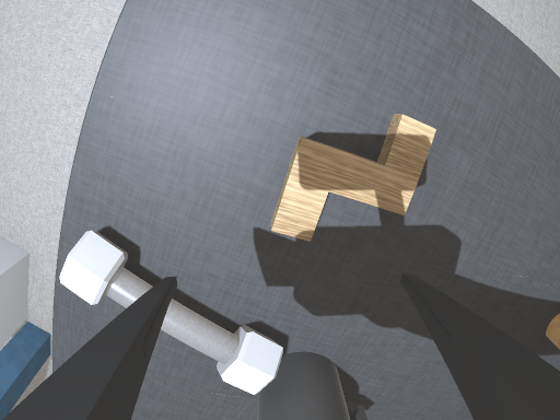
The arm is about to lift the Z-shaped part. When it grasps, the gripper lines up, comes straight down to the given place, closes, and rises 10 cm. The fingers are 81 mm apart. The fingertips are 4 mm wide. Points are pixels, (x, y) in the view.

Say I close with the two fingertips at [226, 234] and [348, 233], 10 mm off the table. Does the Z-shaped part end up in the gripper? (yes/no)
no
